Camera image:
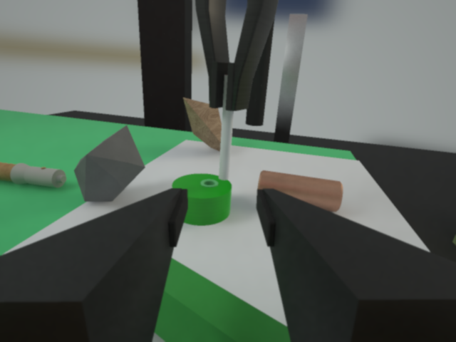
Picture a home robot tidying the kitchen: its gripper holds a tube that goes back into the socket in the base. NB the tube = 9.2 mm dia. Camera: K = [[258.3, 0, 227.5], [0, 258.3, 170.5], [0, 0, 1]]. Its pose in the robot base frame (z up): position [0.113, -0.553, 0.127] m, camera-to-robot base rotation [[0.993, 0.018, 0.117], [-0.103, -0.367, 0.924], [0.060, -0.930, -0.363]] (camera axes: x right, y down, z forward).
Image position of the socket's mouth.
(209,182)

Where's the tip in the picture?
(223,178)

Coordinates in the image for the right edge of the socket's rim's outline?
(215,182)

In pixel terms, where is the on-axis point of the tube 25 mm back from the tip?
(225,151)

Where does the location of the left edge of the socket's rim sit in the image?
(203,182)

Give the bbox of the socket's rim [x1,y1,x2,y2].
[203, 180, 215, 185]

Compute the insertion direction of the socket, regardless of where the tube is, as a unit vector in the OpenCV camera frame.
[-0.06, 0.93, 0.36]

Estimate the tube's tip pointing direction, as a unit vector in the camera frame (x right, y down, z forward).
[-0.07, 0.93, 0.37]

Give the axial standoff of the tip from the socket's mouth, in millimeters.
7

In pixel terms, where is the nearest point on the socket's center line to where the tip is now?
(209,175)

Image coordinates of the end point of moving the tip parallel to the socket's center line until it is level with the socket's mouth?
(223,185)

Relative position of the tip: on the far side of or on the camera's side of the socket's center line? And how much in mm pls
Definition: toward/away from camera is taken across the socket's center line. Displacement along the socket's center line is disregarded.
Unclear from this view: probably between 6 mm to the camera's side and 4 mm to the far side. A closer look or another angle would help.

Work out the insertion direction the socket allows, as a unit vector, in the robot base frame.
[0.00, 0.00, -1.00]

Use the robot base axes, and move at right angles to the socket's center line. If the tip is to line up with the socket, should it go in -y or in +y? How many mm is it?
Unclear from this view: probably between 3 mm -y and 7 mm +y. A closer look or another angle would help.

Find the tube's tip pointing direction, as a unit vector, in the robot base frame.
[-0.01, 0.00, -1.00]

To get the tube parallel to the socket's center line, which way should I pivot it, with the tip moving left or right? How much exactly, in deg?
0°

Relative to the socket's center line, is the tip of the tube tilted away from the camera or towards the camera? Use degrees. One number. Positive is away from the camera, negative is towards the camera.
0

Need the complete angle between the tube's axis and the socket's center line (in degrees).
0
